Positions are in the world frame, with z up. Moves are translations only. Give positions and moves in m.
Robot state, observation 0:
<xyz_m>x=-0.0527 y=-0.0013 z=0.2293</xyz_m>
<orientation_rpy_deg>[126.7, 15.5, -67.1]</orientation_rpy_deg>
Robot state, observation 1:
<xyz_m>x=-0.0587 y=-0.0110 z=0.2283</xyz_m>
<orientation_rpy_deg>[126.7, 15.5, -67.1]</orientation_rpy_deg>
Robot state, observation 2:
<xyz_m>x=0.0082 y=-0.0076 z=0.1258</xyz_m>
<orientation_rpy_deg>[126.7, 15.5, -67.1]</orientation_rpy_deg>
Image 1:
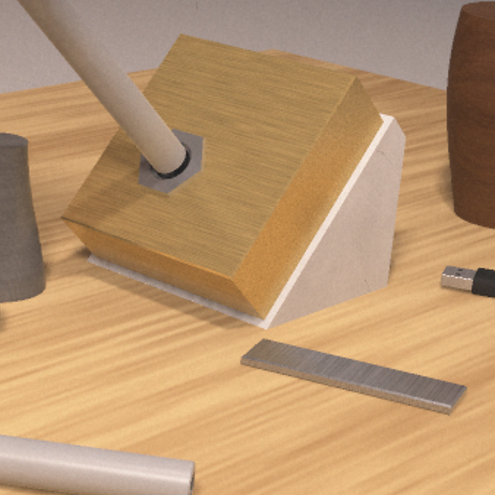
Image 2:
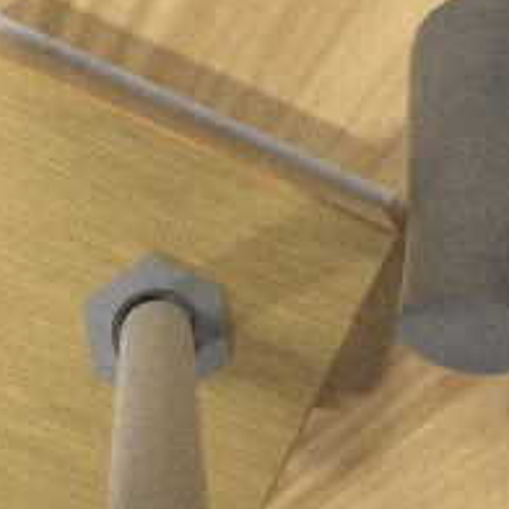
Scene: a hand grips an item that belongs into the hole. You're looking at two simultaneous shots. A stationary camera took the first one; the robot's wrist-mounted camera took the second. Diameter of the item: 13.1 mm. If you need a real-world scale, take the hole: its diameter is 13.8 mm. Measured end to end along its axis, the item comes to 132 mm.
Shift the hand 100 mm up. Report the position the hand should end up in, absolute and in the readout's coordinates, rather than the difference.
x=0.0082 y=-0.0076 z=0.2258
